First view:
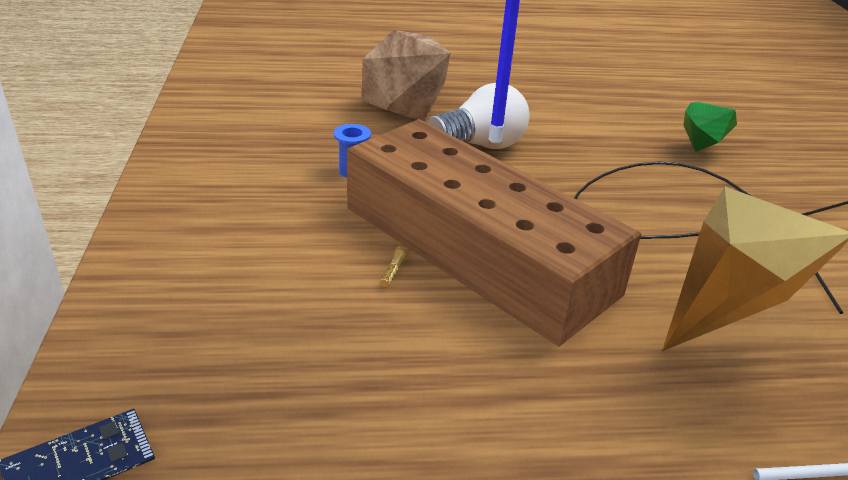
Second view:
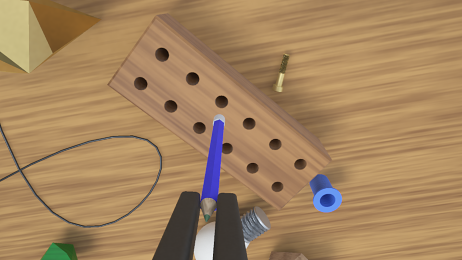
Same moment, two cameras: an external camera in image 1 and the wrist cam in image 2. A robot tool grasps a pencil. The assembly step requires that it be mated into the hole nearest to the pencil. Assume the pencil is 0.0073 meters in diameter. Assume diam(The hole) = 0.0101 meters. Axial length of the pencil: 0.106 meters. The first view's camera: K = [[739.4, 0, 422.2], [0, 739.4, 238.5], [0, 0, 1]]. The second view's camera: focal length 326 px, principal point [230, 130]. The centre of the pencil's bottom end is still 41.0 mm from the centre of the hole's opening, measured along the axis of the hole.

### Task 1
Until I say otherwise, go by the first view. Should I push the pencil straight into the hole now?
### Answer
Yes. It's lined up and straight, so slide it straight in.
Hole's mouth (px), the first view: [487, 203]
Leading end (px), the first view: [495, 140]
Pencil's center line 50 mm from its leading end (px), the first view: [506, 52]
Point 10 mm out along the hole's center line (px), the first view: [489, 188]
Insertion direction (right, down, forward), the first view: [-0.05, 0.81, 0.59]
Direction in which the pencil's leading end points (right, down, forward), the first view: [-0.05, 0.80, 0.59]
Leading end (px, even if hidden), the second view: [219, 119]
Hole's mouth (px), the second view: [221, 101]
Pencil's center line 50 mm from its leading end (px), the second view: [215, 151]
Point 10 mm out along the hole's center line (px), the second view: [221, 105]
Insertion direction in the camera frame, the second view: [0.01, -0.36, 0.93]
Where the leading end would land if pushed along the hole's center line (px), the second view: [221, 101]
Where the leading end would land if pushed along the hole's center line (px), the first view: [487, 204]
